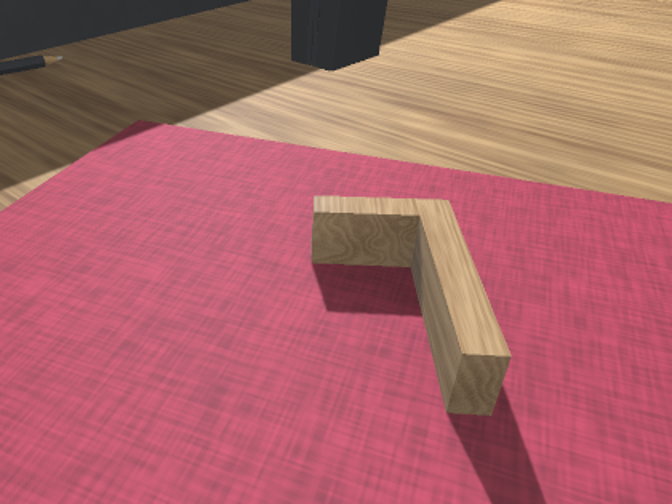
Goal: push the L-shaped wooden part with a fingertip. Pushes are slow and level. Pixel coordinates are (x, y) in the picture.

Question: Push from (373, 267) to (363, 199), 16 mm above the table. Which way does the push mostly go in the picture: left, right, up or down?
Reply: up

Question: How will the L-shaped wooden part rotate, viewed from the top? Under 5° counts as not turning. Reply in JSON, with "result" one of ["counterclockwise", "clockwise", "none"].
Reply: {"result": "clockwise"}
